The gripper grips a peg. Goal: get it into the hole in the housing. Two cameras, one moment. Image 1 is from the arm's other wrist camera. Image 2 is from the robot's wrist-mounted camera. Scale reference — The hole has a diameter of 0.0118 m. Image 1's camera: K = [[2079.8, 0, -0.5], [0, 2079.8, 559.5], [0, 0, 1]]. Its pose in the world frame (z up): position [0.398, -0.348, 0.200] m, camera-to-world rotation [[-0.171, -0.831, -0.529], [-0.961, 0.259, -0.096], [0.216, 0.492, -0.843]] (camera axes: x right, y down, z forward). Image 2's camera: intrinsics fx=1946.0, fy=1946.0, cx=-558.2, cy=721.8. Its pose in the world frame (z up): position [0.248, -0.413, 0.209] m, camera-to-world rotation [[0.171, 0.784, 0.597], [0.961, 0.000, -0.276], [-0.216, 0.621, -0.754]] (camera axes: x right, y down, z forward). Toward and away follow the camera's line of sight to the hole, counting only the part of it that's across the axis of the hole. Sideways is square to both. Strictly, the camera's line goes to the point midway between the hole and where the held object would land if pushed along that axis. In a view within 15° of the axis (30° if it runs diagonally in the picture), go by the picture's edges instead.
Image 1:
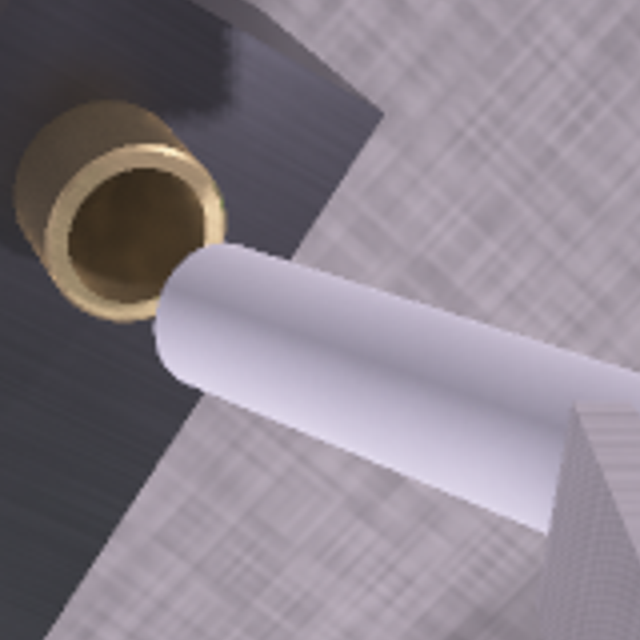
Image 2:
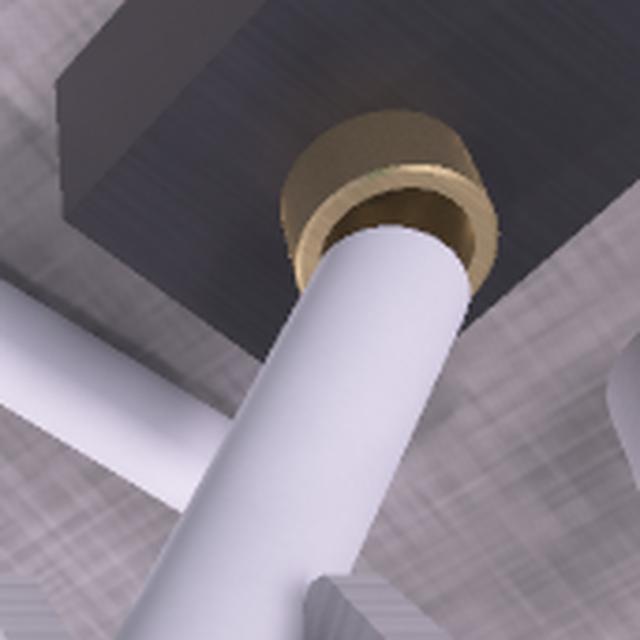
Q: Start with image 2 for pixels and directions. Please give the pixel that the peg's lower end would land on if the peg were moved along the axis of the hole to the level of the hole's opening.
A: (375, 225)
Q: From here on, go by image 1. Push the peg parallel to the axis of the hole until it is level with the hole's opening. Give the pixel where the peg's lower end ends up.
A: (163, 261)
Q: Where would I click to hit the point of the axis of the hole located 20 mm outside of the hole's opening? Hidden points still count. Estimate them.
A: (211, 334)
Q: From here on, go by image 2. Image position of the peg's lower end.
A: (394, 282)
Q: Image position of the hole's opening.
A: (396, 254)
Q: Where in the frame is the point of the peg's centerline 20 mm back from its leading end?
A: (325, 420)
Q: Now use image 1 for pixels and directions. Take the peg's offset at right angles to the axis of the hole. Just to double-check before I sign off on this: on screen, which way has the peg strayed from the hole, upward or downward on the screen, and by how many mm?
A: Downward, 2.4 mm
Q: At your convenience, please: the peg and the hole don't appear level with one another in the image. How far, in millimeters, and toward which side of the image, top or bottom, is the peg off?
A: Toward the bottom, 2.4 mm
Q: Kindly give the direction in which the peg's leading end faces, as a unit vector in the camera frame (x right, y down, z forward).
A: [-0.53, -0.32, 0.79]
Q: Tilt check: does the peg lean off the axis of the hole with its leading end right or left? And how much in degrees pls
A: 19 deg left
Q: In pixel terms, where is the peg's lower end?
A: (201, 310)
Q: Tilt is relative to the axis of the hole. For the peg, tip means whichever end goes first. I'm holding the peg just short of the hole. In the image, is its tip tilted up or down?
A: Down
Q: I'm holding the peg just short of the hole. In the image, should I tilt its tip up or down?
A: Up
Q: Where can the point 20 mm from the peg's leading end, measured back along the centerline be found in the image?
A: (371, 373)
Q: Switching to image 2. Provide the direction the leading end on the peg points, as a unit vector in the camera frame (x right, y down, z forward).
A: [0.53, -0.63, 0.57]
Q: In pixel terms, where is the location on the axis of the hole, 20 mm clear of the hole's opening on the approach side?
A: (436, 371)
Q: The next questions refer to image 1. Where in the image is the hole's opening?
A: (137, 236)
